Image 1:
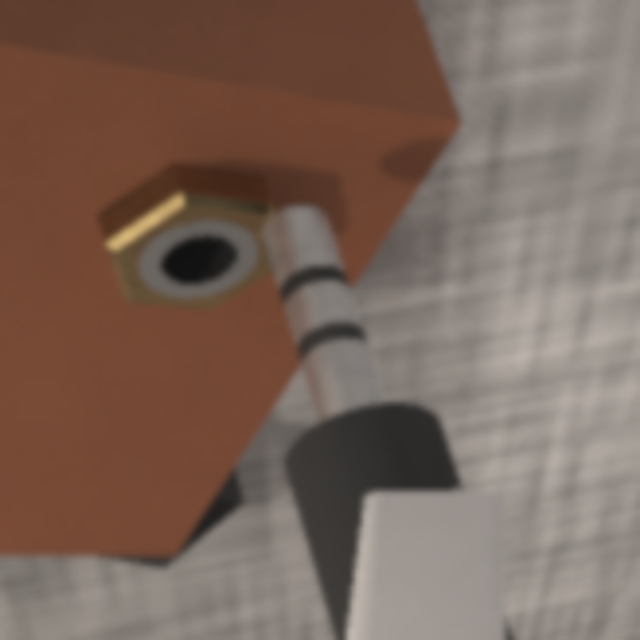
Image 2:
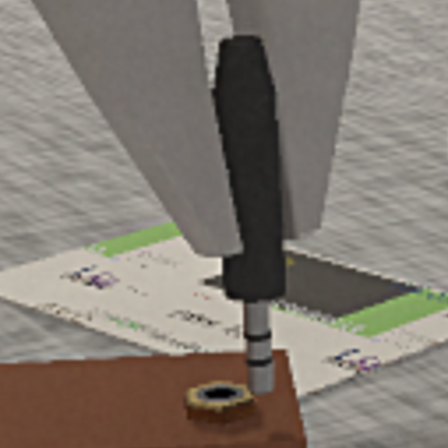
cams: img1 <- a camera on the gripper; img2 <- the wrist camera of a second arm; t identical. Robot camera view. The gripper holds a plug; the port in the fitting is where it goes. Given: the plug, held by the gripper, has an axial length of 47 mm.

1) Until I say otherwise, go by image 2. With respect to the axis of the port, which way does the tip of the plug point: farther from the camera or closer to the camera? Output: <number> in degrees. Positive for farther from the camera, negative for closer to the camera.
1
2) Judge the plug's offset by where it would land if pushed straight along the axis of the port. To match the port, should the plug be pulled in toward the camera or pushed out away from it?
Pushed out
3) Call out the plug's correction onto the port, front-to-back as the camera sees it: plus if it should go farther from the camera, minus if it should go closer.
+2.7 mm
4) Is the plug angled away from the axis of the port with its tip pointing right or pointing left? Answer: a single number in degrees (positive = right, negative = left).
1
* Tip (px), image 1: [292, 219]
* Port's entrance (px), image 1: [199, 259]
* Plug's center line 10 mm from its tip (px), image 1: [343, 380]
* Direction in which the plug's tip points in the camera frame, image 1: [-0.31, -0.89, 0.32]
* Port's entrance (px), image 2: [220, 393]
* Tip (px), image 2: [260, 391]
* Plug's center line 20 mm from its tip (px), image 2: [252, 248]
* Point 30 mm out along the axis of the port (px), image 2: [212, 176]
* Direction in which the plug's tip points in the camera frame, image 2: [0.00, 0.94, 0.34]
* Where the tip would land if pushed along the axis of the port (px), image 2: [261, 399]
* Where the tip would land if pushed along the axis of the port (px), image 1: [287, 202]
